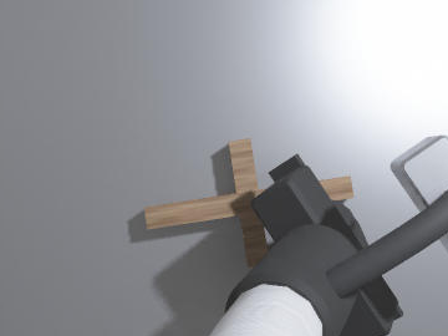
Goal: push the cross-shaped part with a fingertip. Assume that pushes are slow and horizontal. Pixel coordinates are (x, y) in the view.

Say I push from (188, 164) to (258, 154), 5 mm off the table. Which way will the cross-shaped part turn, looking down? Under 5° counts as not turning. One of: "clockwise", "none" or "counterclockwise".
clockwise
